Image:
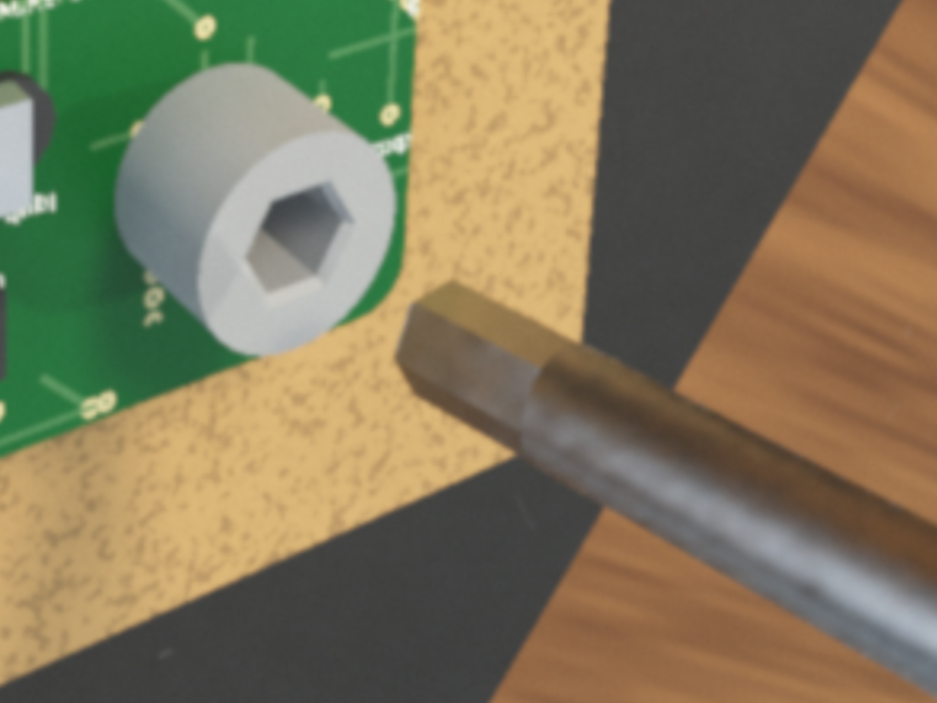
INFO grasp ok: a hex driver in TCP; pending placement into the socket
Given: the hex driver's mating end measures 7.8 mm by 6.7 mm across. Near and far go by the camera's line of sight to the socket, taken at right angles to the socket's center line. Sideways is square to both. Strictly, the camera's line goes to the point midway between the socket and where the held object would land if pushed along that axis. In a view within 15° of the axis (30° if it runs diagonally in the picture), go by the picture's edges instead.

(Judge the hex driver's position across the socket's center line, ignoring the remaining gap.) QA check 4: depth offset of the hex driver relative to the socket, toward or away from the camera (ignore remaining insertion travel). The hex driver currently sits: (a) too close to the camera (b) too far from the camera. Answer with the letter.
b
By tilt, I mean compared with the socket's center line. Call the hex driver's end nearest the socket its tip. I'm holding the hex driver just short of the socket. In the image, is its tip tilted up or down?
Down
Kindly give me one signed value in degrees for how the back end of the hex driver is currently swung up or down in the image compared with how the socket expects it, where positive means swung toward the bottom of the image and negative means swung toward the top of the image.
-10°
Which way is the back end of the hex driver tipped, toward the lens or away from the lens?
Away from the lens
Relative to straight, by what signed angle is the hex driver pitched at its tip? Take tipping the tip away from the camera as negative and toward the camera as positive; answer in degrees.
+4°
